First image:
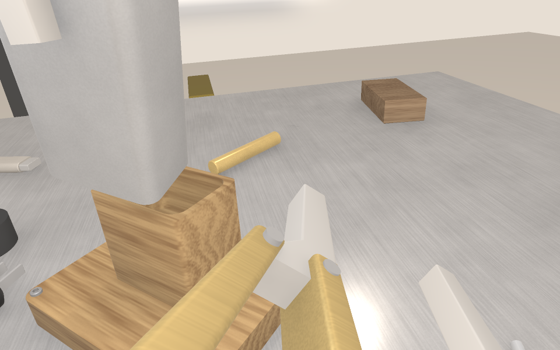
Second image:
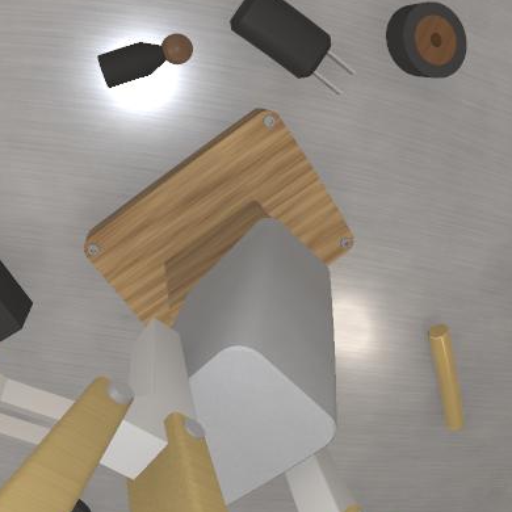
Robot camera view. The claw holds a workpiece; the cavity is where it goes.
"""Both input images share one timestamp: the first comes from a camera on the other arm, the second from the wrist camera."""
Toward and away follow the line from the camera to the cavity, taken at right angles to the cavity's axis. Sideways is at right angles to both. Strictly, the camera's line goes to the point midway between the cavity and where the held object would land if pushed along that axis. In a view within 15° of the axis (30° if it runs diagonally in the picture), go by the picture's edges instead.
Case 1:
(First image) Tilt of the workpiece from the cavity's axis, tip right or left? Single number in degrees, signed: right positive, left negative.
-3
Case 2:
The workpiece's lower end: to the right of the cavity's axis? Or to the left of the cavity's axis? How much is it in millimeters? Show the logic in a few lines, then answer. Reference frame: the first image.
Tip at (122, 166), cavity at (163, 185)
Gap along the axis ≈ 14.2 mm
Pushed straight in, it lands at (129, 194)
Its miss has a component of 35.1 px left
Scale that way ≈ 2.28 px/mm
Offset = 35.1 / 2.28 = 15.4 mm
=> Left, 15.4 mm
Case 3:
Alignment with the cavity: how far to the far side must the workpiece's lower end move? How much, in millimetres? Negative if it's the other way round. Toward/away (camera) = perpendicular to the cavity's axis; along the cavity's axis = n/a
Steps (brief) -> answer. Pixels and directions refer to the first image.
The first image: tip at (122, 166), cavity at (163, 185)
The second image: tip at (256, 287), cavity at (251, 308)
Let g be the gap along the axis, d the offset away from the first image's camera, and s the offset to the right in the first image
s ≈ -15.4 mm
In the first image it looks 11.5 mm out along the axis: 0.9 g + 0.44 d + 0.02 s = 11.5
In the second image it looks 4.8 mm across the axis (right is positive): 0.91 d - 0.42 s = 4.8
Solving: g = 14.0 mm, d = -1.8 mm
=> 1.8
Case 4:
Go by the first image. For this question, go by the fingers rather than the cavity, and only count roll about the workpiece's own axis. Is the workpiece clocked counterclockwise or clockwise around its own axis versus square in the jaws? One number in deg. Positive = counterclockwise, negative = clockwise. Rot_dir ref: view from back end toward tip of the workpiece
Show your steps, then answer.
Across its tip, its midline runs from (73, 152) to (173, 181)
Square in the fingers, that would run from (71, 153) to (174, 180)
So it's rolled about 2° clockwise
=> -2
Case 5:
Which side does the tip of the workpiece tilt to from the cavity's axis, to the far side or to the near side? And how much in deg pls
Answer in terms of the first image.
Far side, 17°
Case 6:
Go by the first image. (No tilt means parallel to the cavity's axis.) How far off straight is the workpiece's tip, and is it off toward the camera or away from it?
17°, away from the camera
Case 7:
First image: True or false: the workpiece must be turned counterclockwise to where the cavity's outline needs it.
False
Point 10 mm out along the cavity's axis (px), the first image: (159, 166)
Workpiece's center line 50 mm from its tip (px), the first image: (100, 60)
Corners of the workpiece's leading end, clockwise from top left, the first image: (46, 174), (96, 132), (190, 159), (152, 208)
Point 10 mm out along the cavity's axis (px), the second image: (256, 319)
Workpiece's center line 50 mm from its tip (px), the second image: (239, 362)
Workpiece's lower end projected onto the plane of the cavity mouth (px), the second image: (249, 273)
